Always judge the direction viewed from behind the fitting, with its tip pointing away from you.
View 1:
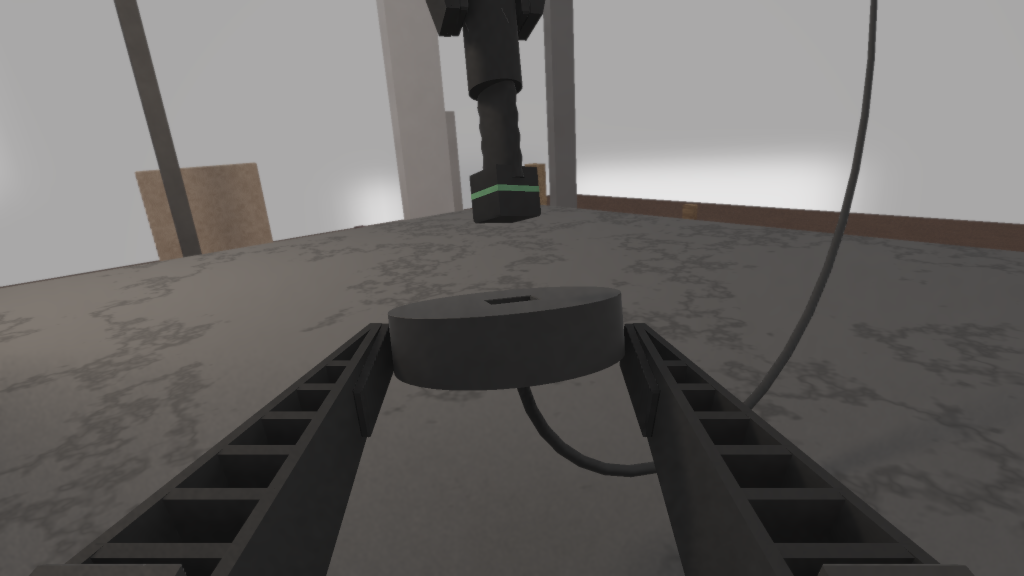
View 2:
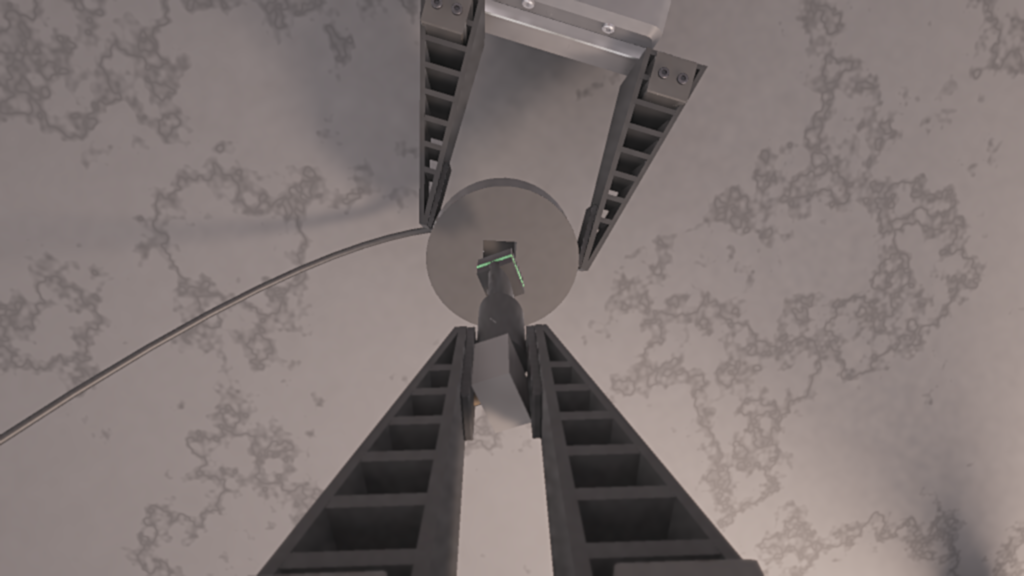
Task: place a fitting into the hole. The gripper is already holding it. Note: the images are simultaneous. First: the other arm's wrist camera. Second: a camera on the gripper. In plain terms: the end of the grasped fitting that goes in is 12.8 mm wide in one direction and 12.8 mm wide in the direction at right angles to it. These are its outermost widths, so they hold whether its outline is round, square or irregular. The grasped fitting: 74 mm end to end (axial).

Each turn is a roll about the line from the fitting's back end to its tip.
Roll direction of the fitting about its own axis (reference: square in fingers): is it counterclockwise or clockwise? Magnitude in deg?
counterclockwise, 19 degrees
